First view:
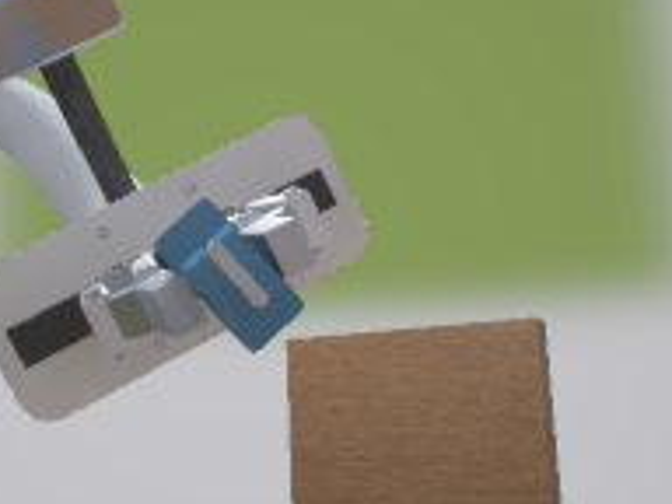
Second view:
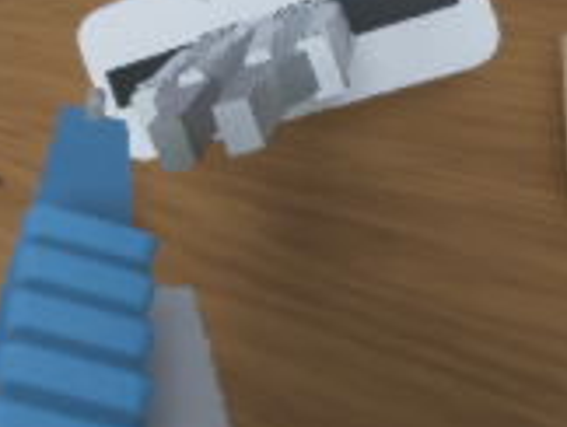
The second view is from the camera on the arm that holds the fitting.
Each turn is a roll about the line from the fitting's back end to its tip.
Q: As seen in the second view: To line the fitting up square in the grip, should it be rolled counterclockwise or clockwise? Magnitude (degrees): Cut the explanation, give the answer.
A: counterclockwise, 15°
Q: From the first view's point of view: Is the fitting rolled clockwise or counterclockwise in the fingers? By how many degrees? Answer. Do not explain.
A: counterclockwise, 15°
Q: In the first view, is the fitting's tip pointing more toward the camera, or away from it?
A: toward
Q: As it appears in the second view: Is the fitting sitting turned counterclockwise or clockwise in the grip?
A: clockwise
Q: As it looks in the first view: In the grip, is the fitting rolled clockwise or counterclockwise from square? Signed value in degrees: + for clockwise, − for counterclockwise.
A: -15
